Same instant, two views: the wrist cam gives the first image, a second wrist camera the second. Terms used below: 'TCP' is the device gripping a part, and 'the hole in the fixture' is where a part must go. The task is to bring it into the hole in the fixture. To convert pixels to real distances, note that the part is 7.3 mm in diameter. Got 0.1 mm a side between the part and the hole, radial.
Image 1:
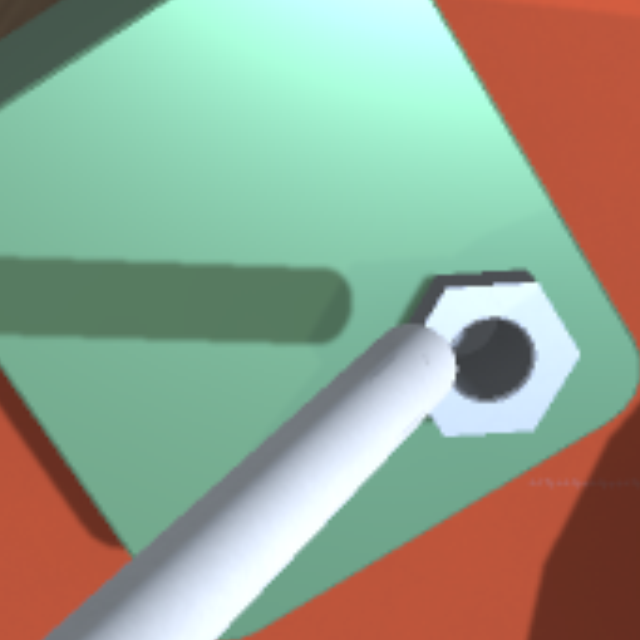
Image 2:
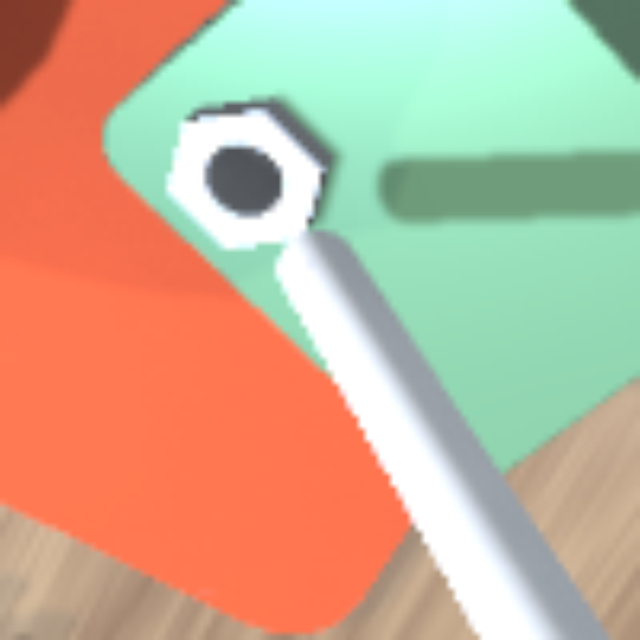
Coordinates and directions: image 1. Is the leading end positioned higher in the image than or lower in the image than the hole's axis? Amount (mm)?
4.1 mm higher
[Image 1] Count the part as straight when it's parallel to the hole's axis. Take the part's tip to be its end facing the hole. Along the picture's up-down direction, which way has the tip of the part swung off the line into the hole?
Downward
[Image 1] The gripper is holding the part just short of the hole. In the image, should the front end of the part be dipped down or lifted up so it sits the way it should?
up
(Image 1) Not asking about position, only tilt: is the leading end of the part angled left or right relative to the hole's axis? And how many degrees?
28° right
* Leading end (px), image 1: [413, 366]
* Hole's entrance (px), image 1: [490, 360]
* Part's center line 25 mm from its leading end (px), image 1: [325, 451]
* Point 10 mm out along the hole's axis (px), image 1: [519, 398]
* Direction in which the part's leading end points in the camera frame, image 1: [0.44, -0.27, 0.86]
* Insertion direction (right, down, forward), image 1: [-0.03, -0.34, 0.94]
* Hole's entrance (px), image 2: [244, 181]
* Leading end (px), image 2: [317, 266]
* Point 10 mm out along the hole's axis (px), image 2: [213, 220]
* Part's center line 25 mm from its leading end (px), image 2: [384, 376]
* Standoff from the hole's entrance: 13.3 mm
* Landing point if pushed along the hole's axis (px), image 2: [352, 211]
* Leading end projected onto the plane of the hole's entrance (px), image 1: [380, 317]
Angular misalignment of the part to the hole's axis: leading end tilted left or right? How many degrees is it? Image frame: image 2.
28° left
